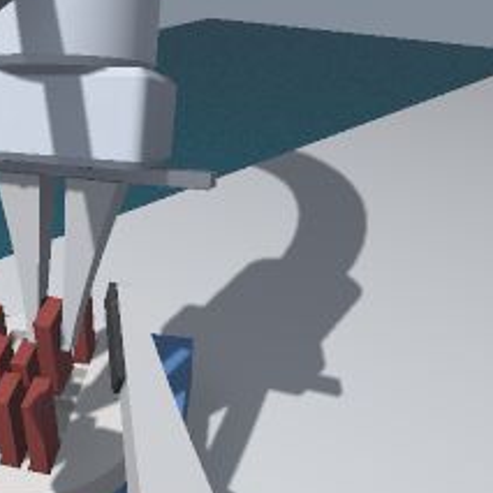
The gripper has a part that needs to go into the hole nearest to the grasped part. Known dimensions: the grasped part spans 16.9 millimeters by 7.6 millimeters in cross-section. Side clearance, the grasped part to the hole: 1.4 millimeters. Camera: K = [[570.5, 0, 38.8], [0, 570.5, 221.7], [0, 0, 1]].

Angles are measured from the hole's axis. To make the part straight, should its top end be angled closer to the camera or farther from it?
It should be angled farther from the camera.
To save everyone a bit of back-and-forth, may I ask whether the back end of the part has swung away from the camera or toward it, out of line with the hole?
Toward
